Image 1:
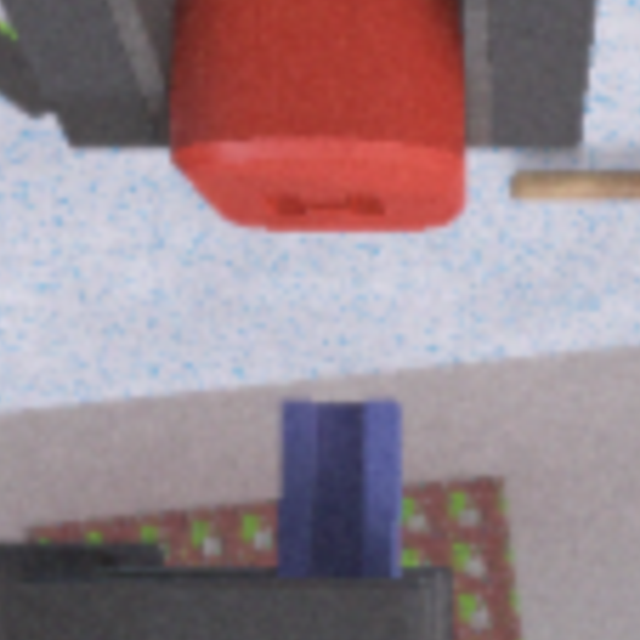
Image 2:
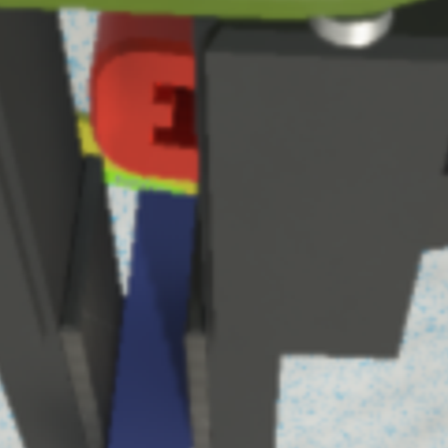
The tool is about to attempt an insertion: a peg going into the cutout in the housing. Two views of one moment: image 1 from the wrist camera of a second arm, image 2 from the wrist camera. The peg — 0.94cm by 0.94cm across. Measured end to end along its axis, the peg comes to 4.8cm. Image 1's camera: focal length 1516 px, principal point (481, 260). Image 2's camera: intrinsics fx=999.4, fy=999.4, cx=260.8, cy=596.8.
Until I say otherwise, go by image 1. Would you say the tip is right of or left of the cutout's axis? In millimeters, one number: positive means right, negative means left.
1.9

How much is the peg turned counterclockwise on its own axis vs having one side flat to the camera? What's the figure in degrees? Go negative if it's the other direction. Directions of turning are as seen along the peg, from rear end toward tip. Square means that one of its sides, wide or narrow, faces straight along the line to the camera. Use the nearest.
5.0

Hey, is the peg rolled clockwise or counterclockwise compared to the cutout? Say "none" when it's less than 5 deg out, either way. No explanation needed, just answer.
none

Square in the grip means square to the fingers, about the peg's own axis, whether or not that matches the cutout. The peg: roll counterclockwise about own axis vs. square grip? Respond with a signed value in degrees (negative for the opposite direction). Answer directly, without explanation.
-5.5

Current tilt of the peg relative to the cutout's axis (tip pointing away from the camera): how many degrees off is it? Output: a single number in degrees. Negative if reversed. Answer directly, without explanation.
0.0

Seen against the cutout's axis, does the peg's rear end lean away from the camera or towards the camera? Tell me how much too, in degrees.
0.0 deg

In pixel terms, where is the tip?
(343, 403)

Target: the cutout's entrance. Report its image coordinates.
(324, 208)

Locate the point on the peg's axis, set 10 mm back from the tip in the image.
(341, 523)

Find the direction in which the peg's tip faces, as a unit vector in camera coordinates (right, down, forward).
[0.00, -0.99, 0.15]

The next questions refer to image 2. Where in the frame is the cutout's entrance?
(188, 119)

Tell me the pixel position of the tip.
(173, 219)

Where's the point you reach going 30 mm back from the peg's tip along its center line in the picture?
(155, 407)

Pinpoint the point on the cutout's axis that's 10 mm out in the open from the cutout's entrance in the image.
(183, 172)

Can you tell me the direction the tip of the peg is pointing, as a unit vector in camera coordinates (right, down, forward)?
[0.03, -0.91, 0.41]

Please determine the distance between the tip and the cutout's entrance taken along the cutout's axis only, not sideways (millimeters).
16.6 mm

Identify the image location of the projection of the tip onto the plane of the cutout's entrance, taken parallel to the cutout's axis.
(181, 128)

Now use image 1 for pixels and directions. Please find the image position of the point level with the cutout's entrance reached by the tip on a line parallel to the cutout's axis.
(346, 210)
